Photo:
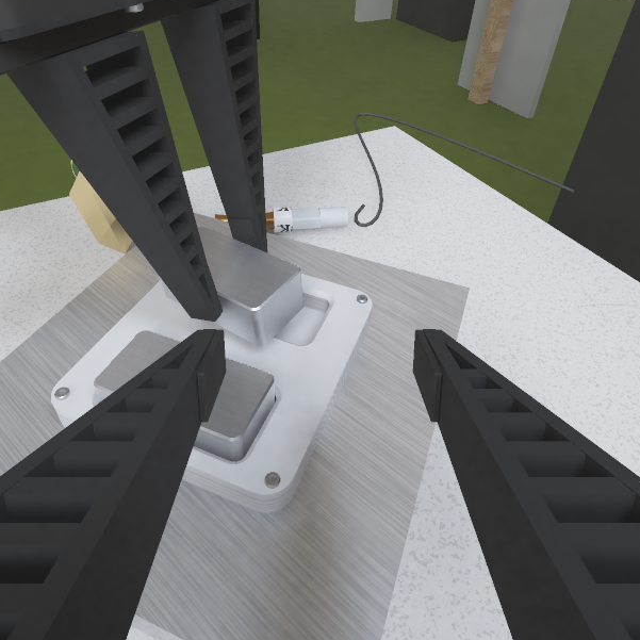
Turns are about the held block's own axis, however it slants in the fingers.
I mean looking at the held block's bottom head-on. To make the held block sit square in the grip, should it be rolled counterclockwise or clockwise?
clockwise
